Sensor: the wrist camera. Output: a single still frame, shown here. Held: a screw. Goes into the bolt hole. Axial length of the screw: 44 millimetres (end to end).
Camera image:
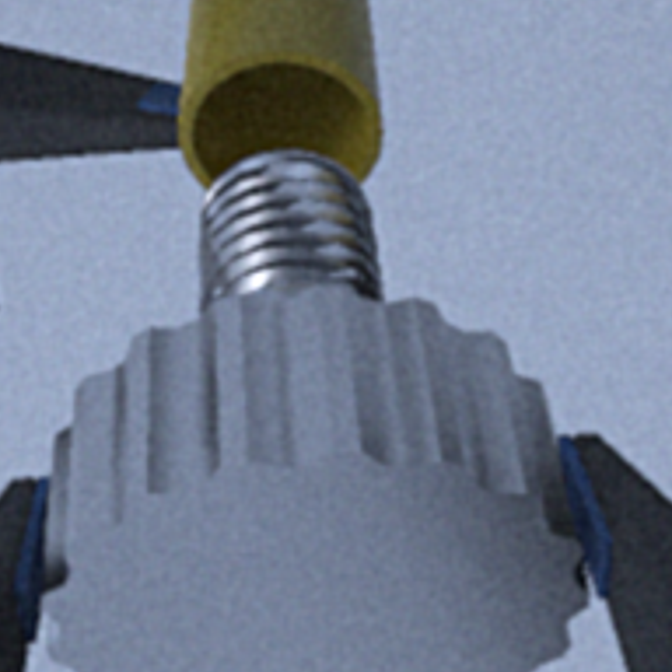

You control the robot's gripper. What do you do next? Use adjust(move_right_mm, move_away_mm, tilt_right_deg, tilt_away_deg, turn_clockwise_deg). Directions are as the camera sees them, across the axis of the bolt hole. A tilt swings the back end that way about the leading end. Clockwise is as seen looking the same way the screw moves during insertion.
adjust(-0.2, -2.9, -3, -1, 0)
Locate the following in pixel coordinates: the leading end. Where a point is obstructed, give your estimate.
[284, 216]
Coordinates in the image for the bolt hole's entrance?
[281, 137]
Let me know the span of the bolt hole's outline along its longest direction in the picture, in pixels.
180
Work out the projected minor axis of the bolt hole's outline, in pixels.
144
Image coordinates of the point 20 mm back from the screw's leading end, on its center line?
[297, 376]
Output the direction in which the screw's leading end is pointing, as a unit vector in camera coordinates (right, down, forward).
[-0.04, -0.77, 0.63]
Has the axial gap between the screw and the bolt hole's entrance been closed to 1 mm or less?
no
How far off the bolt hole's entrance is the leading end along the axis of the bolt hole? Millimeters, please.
8.4 mm
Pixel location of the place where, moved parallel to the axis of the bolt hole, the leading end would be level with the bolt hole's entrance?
[283, 161]
